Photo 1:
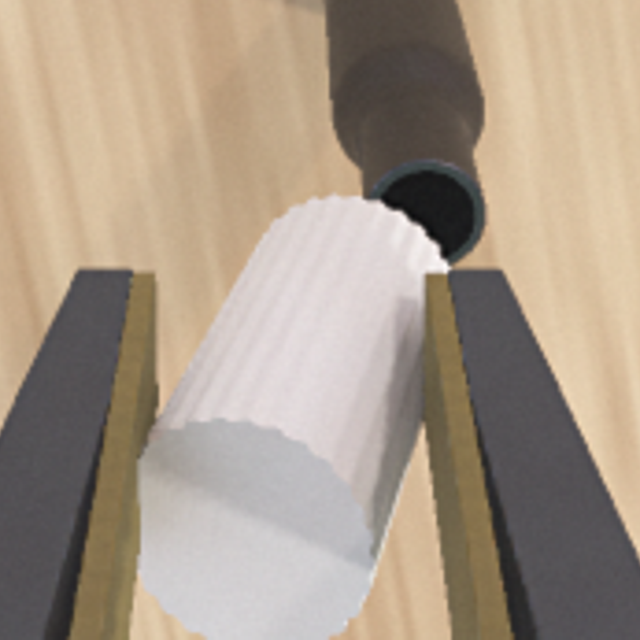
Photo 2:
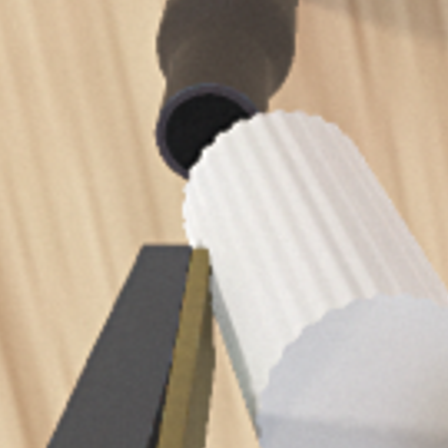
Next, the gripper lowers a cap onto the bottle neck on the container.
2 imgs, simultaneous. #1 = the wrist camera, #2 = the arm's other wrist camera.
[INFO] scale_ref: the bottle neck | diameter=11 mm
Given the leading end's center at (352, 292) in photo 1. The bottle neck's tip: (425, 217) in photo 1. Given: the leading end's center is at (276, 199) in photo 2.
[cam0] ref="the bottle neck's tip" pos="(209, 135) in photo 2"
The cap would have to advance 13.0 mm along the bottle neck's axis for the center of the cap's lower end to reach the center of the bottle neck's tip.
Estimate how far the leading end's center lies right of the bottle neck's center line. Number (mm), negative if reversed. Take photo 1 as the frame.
-7
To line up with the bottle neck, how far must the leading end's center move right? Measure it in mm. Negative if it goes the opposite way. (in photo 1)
7
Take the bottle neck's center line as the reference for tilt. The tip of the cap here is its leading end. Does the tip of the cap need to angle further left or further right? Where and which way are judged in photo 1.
Further left
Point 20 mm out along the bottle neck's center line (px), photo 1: (445, 338)
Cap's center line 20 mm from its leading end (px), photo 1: (289, 434)
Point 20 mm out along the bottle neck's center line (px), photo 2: (191, 238)
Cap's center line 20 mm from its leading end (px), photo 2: (333, 317)
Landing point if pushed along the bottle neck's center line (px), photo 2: (281, 135)
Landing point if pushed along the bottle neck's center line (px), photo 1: (347, 217)
